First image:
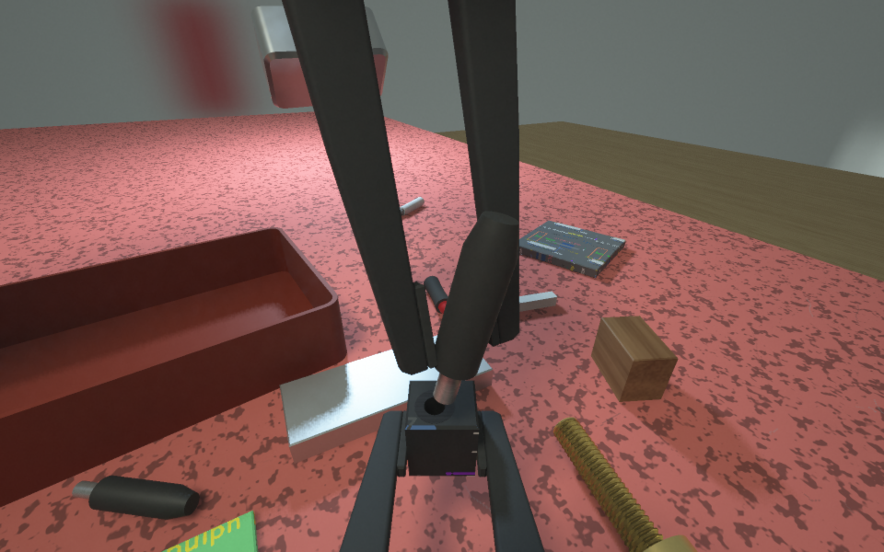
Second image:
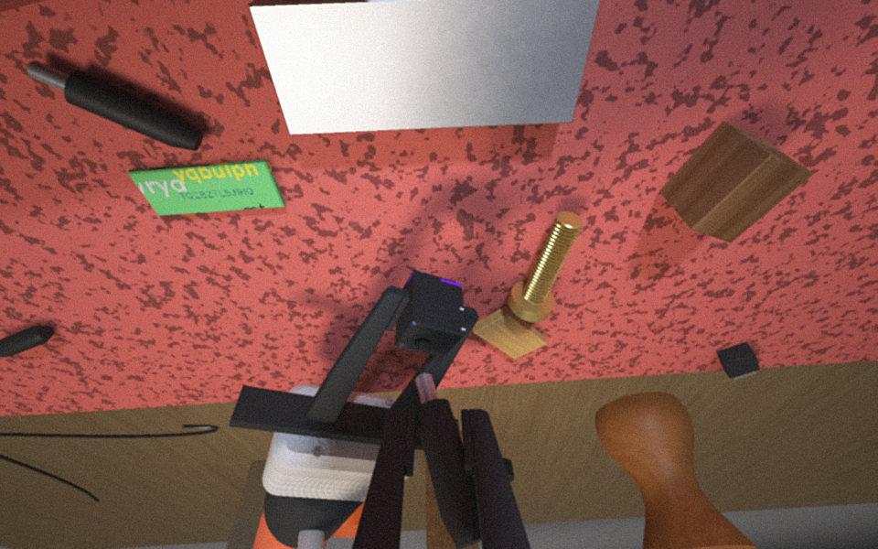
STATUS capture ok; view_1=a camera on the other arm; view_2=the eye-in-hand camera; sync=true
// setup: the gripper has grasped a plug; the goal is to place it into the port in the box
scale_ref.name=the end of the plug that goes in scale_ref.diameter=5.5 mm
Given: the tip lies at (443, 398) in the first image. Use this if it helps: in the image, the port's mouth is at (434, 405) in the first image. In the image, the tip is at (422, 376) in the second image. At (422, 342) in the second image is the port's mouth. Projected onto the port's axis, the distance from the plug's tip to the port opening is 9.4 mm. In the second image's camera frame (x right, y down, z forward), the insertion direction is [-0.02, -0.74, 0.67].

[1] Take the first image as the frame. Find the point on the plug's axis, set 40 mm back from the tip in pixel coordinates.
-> (491, 248)
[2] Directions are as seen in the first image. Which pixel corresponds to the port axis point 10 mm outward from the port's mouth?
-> (434, 380)
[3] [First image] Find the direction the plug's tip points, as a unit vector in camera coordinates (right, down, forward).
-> [-0.23, 0.88, 0.42]
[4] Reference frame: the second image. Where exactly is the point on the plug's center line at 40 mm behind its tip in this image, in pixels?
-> (462, 513)
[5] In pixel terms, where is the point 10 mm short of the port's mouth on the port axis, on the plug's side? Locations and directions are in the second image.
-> (422, 369)
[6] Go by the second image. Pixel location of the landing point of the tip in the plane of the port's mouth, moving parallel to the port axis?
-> (423, 350)
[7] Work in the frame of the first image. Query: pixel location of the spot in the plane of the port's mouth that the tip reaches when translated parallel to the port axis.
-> (443, 422)
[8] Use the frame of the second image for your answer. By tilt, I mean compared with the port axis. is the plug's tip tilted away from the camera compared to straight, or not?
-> yes
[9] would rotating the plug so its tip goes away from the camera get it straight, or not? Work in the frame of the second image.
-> no
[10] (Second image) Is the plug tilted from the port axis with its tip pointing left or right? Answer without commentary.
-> Left
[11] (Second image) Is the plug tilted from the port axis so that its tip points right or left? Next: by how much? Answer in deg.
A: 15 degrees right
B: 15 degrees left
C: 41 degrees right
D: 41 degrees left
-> B
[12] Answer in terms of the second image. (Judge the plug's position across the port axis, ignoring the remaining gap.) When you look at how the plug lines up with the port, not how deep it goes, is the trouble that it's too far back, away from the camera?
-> Yes
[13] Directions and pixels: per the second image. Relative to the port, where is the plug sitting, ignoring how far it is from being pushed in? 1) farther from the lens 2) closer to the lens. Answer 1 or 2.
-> 1
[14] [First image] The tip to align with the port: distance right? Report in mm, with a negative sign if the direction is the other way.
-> -2.3
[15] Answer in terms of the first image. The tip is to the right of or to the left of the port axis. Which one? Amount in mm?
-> Right, 2.3 mm
